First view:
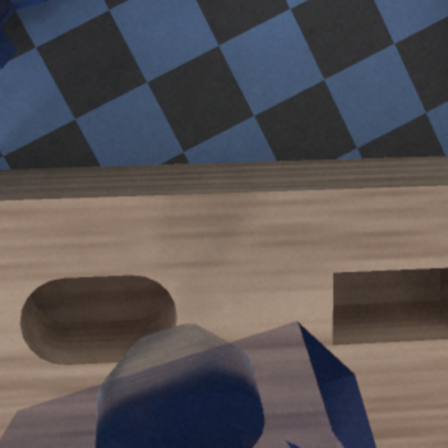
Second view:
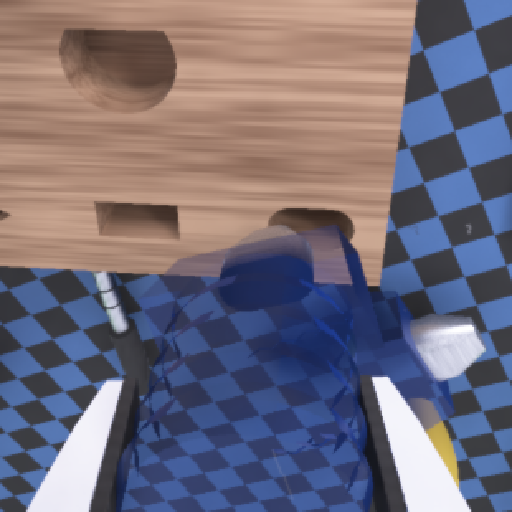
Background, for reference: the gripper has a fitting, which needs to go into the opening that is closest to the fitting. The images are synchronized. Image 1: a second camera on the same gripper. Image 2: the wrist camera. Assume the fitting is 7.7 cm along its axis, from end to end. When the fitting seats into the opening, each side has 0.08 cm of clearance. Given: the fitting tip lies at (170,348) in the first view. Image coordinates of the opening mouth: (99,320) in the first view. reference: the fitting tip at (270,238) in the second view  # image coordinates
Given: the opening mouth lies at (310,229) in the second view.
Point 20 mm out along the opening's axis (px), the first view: (97,373)
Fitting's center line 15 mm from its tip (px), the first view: (177,409)
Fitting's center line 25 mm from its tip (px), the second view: (264,294)
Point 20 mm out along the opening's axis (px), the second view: (311,281)
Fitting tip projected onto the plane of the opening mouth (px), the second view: (272,221)
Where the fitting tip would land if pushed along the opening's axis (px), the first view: (168,330)
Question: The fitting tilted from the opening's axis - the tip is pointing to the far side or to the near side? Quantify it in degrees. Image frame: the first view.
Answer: 10 deg to the near side
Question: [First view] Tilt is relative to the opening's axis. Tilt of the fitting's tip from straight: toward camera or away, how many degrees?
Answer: Toward, 10°
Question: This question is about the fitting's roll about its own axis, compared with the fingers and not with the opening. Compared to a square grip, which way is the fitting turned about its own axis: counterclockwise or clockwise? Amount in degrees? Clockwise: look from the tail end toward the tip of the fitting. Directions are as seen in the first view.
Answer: 17 deg counterclockwise
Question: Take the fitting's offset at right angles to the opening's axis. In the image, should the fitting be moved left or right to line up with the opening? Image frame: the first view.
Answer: Left
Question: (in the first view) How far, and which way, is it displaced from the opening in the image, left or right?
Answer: 10.7 mm right
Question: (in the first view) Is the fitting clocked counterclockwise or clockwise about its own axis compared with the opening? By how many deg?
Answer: 17 deg counterclockwise
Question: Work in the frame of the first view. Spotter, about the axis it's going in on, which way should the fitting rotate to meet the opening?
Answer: Clockwise
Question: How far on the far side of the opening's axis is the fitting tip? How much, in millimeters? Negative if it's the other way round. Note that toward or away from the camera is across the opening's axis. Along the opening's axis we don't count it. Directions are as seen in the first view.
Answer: 2.5
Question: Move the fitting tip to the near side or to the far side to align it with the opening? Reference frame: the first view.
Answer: Near side
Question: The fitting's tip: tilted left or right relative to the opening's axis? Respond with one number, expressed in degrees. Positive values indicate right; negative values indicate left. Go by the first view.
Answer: 0
